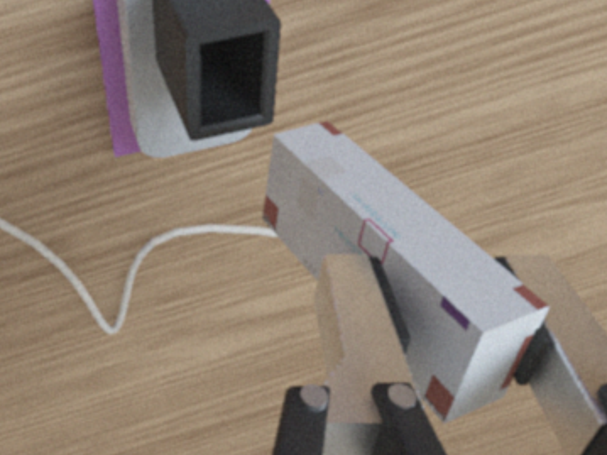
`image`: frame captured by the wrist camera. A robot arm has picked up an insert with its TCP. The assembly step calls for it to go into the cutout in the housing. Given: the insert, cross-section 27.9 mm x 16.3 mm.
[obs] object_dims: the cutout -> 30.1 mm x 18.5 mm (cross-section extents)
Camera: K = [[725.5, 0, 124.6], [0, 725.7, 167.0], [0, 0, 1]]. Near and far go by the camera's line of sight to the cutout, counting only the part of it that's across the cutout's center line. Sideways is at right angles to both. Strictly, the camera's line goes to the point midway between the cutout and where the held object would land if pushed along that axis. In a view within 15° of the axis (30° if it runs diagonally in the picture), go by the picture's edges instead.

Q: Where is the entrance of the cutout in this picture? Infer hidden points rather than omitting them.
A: (232, 83)
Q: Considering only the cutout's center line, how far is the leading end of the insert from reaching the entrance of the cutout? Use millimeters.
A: 29.3 mm
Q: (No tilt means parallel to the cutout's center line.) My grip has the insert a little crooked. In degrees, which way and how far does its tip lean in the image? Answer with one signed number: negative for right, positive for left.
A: 12.7°
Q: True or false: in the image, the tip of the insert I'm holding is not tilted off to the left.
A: False
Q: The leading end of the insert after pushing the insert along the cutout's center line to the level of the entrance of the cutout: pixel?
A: (256, 103)
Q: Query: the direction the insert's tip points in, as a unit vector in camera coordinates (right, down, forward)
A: [-0.39, -0.55, 0.74]
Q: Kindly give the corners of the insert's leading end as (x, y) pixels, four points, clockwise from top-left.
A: (273, 134), (327, 120), (311, 203), (262, 218)
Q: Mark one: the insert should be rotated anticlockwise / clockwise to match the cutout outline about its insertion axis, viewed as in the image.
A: anticlockwise
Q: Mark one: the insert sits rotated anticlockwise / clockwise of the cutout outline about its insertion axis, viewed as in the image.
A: clockwise
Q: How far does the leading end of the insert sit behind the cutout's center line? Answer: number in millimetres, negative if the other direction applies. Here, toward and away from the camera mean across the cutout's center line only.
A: +11.7
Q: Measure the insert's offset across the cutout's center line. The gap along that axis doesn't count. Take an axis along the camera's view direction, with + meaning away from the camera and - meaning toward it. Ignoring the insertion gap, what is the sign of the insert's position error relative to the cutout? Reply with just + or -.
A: +
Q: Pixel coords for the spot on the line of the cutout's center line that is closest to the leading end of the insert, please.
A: (268, 151)
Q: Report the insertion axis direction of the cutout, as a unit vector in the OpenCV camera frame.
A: [-0.21, -0.68, 0.71]
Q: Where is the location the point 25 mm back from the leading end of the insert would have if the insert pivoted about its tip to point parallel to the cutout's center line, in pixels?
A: (332, 241)
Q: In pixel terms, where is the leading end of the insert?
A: (293, 171)
